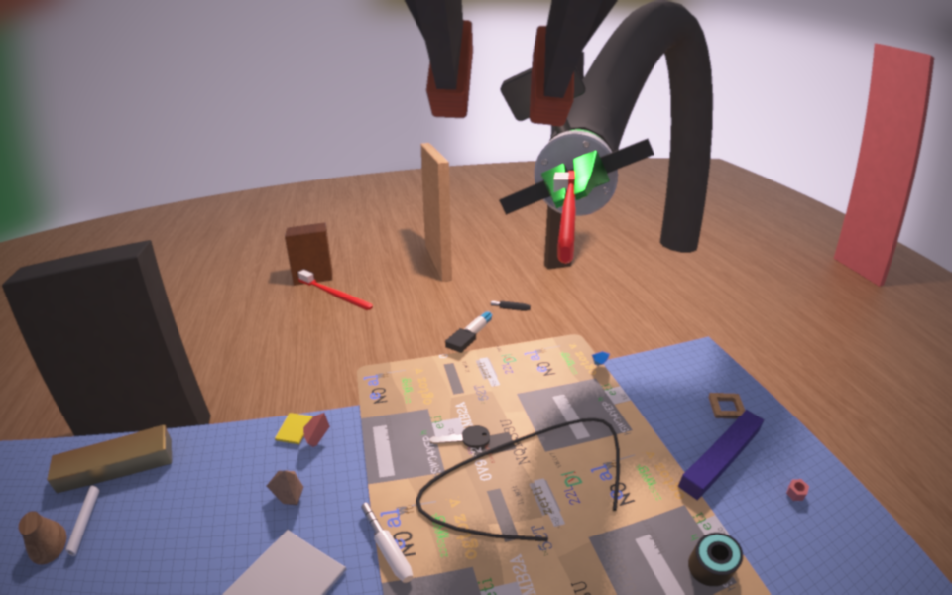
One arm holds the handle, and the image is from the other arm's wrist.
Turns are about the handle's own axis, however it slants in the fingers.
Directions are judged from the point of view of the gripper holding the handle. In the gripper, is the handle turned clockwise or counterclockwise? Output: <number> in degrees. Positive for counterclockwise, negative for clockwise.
+24
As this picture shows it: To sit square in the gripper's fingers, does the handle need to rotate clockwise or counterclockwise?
Counterclockwise
